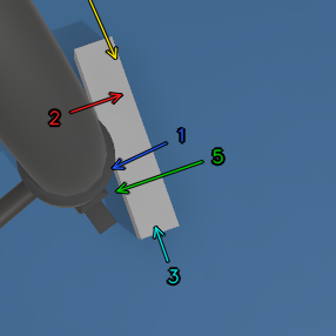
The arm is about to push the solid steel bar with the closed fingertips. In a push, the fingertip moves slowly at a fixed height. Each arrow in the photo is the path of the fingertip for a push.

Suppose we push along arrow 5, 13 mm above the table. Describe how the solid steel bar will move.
It slides, and turns clockwise by about 30° (seen from above).
